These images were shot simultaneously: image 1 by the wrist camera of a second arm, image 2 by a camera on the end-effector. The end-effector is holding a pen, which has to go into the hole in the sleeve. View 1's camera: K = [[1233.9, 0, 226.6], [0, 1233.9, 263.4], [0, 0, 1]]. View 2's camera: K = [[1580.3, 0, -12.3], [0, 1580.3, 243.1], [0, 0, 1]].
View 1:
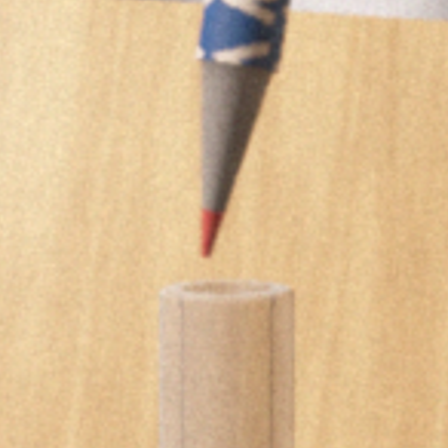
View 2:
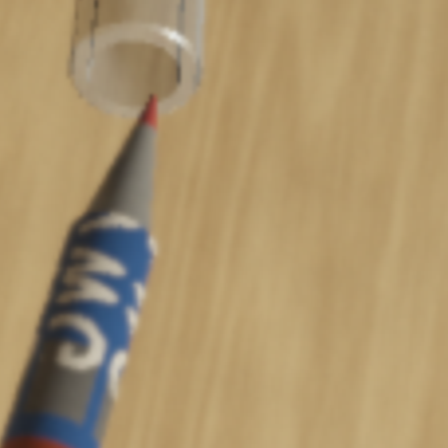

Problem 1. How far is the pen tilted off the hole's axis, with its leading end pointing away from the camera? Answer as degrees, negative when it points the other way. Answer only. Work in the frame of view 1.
-0.9
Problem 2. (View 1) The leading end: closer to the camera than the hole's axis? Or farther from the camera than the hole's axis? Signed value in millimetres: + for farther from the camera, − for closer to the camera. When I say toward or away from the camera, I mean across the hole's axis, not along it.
0.0
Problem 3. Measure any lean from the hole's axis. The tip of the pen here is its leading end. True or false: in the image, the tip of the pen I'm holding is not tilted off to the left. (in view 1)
False
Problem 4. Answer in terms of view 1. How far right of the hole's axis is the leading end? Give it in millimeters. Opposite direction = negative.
-1.8
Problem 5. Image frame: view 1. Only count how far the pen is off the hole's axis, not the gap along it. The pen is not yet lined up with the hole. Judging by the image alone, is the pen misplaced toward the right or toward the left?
Toward the left
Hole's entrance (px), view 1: (227,287)
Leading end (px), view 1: (205,257)
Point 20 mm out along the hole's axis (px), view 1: (227,47)
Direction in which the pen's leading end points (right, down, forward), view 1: [-0.16, 0.98, 0.09]
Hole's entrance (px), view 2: (134,74)
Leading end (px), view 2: (154,98)
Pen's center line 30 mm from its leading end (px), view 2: (68,384)
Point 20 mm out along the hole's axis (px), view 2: (121,255)
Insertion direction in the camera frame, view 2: [0.11, -0.77, 0.63]
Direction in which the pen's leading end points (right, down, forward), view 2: [0.27, -0.75, 0.60]
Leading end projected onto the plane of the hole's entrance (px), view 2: (155,76)
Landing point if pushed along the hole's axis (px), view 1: (205,287)
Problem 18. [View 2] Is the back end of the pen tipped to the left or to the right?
left
